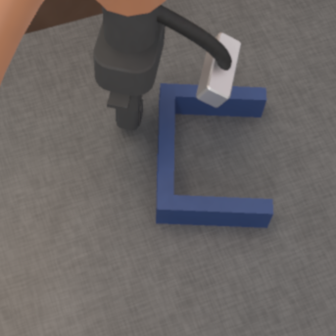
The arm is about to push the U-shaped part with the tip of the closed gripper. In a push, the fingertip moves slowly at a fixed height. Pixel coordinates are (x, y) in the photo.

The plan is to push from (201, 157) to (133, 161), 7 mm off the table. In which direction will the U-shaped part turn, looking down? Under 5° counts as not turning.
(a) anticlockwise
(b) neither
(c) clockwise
b
